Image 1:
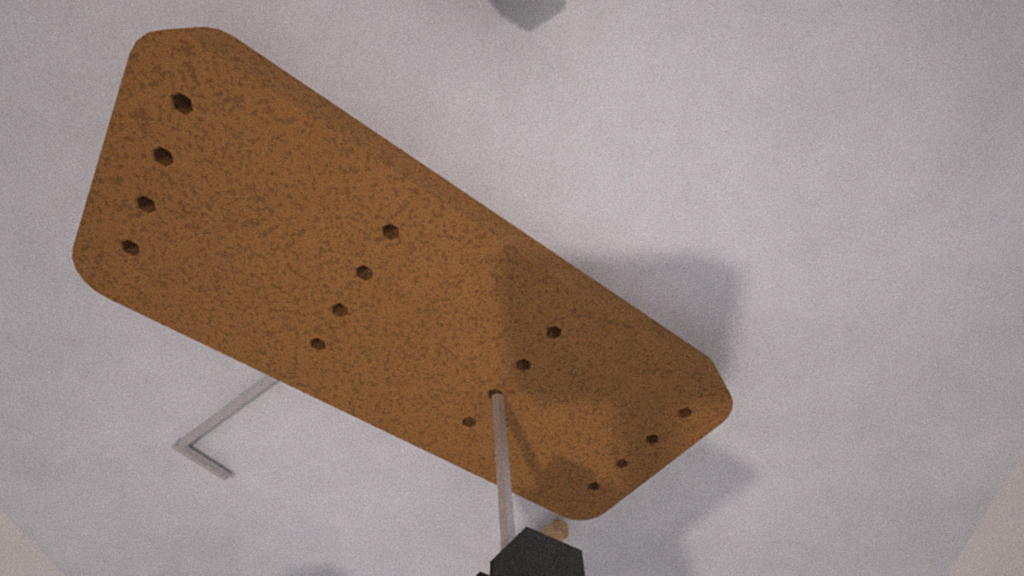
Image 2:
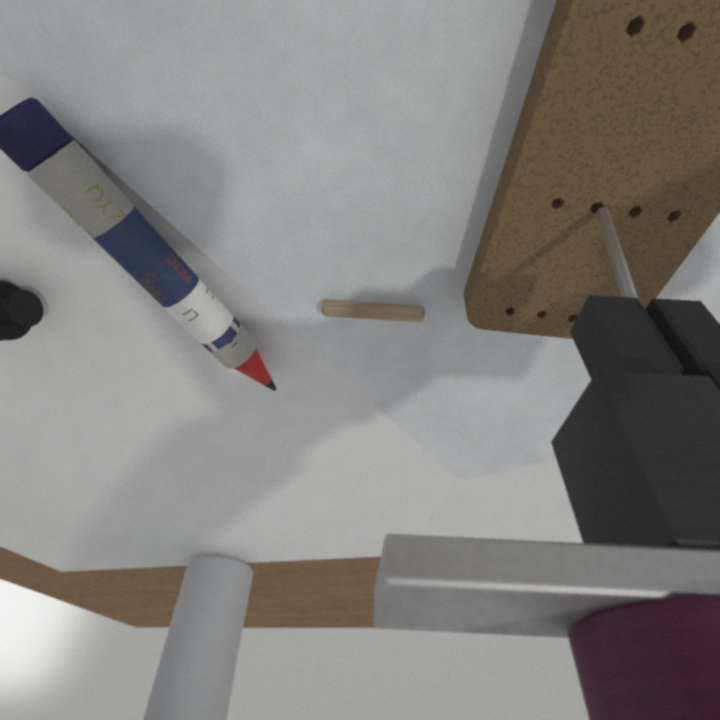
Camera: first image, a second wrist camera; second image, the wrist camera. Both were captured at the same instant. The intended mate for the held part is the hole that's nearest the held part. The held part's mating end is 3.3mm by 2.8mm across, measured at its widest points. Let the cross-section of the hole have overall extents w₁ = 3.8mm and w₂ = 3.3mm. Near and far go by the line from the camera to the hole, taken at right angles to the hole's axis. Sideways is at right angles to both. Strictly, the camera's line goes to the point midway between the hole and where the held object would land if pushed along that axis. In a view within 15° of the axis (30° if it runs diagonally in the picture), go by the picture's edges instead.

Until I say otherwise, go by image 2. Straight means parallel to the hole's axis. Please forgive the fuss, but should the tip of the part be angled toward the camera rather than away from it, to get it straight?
No

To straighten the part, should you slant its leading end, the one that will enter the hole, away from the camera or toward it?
away

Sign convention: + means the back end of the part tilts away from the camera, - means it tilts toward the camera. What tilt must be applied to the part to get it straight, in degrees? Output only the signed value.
-3

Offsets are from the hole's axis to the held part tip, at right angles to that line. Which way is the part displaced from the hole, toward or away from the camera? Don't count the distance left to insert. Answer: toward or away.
away

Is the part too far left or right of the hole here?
right

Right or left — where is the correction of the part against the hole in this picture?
Left

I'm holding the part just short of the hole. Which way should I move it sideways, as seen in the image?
Left.

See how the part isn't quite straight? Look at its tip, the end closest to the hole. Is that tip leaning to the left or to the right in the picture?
Right

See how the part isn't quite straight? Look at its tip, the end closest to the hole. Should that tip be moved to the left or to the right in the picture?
Left
